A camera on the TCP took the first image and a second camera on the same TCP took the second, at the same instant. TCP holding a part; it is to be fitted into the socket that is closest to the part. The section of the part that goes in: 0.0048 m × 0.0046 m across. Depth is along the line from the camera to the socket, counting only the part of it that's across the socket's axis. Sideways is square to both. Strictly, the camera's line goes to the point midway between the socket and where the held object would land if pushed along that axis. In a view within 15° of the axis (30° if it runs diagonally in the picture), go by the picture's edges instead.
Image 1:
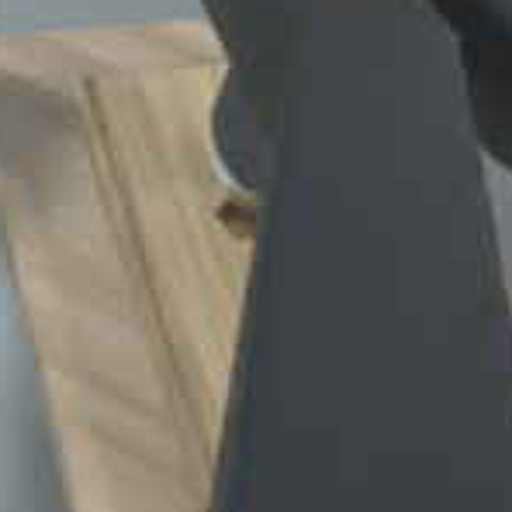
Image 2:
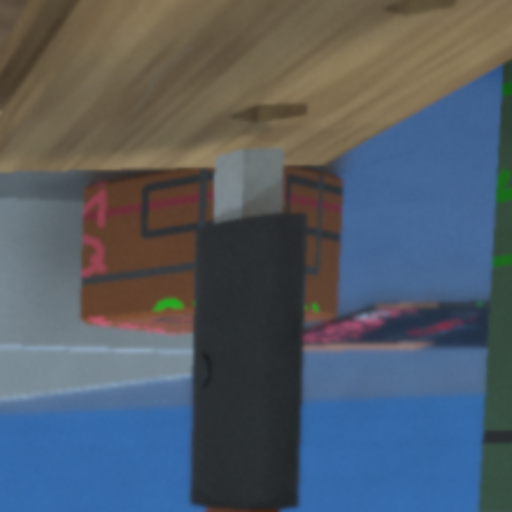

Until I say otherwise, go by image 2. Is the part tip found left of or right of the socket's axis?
left

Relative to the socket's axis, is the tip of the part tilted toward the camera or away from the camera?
toward

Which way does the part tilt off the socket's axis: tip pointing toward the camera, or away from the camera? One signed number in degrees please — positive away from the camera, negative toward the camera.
-3

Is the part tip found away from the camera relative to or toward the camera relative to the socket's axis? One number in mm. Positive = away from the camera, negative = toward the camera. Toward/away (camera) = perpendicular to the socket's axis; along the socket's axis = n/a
4.2

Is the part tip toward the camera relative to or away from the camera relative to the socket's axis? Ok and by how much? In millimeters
away, 4.2 mm
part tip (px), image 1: (234, 170)
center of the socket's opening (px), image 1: (244, 217)
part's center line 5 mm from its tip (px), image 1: (246, 142)
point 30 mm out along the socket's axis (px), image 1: (352, 46)
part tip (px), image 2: (251, 152)
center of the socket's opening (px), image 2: (271, 112)
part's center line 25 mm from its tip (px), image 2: (243, 485)
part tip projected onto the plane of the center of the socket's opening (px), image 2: (252, 127)
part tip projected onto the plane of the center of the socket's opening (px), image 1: (228, 179)

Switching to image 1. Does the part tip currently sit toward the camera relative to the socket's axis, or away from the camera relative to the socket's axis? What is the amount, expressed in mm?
away, 3.1 mm

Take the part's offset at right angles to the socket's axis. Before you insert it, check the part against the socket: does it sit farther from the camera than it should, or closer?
Farther
